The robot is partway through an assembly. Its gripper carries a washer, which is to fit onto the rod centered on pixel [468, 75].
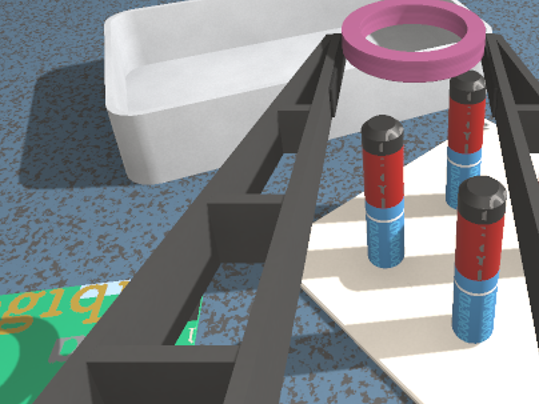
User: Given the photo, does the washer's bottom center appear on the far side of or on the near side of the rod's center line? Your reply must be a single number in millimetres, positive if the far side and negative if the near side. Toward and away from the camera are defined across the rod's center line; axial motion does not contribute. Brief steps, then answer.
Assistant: Bottom at [413, 46], rod at [468, 75]
Gap along the axis ≈ 35.4 mm
Pushed straight on, it lands at [413, 177]
Its miss has a component of 102.3 px to the near side
Scale that way ≈ 2.1 px/mm
Offset = 102.3 / 2.1 = 48.7 mm
Answer: -48.7
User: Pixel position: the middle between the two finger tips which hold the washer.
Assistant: [413, 46]
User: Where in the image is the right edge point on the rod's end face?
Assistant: [480, 76]
